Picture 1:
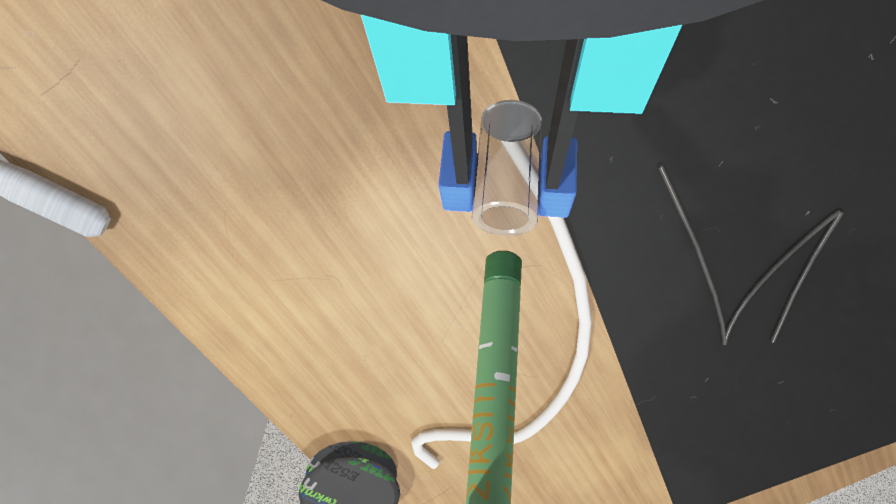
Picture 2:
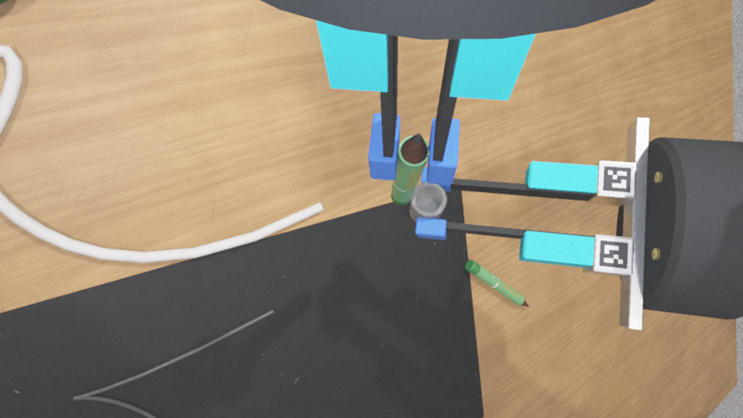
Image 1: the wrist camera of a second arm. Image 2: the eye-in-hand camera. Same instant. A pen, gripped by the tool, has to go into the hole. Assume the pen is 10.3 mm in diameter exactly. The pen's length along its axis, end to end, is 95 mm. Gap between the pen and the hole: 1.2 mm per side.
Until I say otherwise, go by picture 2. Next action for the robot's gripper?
Tilt the pen's back end 3 degrees left, pivoting on its leading end. Shift the pen 13.7 mm right and 1.2 mm toward the bottom of the picture. Then push it straight in.
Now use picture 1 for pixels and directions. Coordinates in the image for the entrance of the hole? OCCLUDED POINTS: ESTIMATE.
(504, 220)
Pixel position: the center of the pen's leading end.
(503, 257)
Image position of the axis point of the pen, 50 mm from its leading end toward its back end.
(492, 438)
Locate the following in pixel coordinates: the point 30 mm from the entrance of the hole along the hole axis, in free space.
(497, 327)
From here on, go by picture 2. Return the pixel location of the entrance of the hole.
(429, 199)
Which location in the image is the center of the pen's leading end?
(401, 195)
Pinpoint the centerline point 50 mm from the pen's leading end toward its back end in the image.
(408, 171)
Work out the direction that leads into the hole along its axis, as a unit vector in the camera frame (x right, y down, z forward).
[0.05, 0.16, 0.99]
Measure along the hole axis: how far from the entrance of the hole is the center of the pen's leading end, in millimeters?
4.2 mm
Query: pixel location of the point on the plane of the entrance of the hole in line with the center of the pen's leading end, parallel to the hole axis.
(401, 197)
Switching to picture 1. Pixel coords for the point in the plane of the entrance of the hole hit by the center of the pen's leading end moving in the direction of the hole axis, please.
(504, 244)
